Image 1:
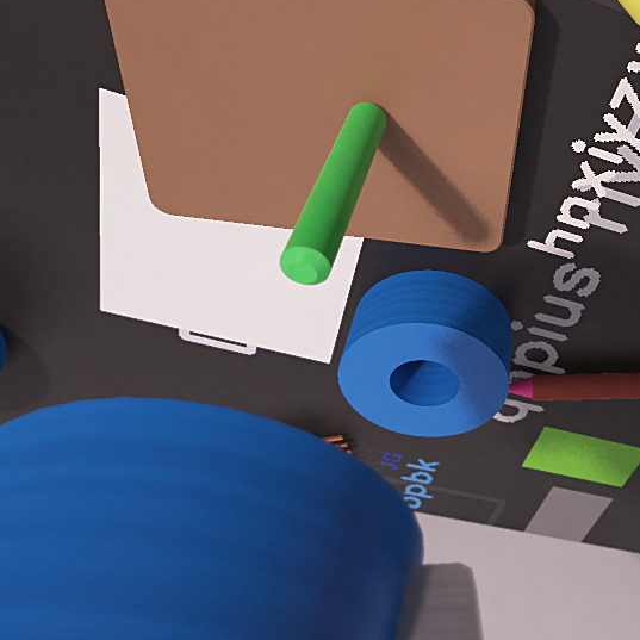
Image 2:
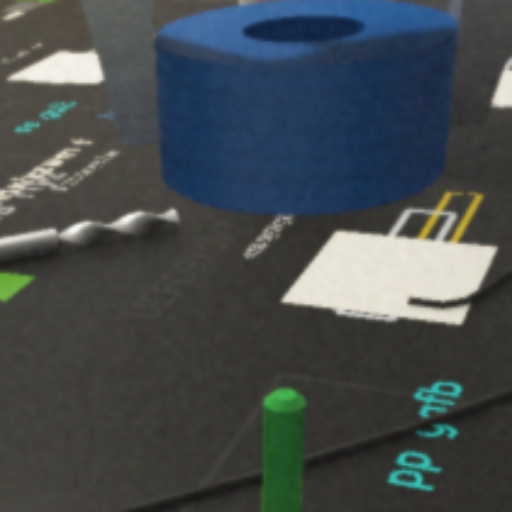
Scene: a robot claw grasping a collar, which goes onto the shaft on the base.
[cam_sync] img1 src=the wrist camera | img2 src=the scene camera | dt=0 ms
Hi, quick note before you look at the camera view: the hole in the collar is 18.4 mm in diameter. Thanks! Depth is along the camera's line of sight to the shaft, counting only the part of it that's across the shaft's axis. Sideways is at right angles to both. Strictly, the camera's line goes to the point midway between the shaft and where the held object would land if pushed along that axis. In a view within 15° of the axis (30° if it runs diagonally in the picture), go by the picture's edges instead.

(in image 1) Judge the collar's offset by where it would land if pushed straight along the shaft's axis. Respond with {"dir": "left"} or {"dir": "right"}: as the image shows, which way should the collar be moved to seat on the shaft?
{"dir": "left"}

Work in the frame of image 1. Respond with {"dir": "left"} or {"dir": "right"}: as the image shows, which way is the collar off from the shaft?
{"dir": "right"}

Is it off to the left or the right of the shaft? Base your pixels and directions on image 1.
right
